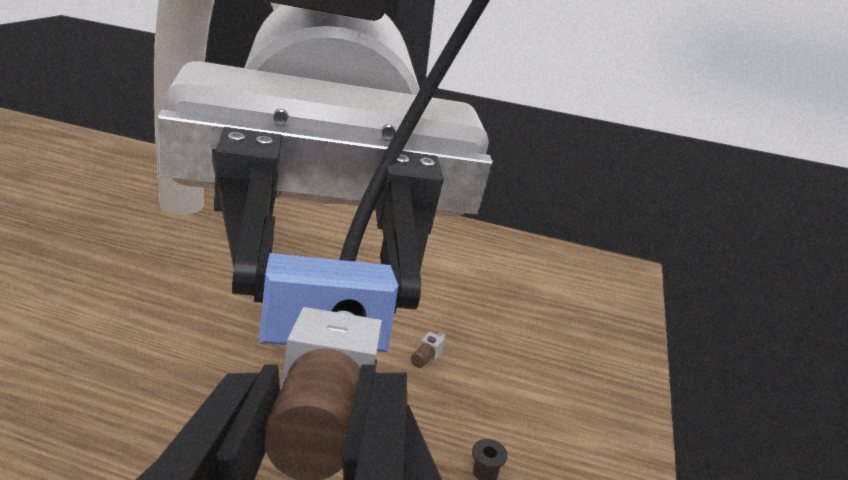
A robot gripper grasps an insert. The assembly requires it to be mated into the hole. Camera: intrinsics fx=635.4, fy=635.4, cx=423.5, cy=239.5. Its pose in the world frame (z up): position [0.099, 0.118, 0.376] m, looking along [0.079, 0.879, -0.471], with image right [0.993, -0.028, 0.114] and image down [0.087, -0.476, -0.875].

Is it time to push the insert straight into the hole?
Not yet. Tilt the insert's tail end 10 degrees right, pivoting on its leading end. Shift the insert 1 mm right and 1 mm farther from the camera. Then push it straight in.
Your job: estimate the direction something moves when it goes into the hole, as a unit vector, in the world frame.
[-0.12, 0.97, -0.23]
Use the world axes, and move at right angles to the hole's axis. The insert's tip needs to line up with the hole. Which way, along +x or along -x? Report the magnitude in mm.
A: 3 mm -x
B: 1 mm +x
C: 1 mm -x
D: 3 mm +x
B
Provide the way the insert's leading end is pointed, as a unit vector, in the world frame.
[0.05, 0.97, -0.22]
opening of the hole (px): (348, 315)
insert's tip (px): (343, 325)
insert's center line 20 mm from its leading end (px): (330, 369)
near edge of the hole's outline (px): (346, 300)
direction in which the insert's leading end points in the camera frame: [0.00, -0.27, 0.96]
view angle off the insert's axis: 24 degrees
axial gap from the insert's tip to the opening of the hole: 6 mm
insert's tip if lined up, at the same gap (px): (350, 327)
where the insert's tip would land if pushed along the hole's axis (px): (342, 314)
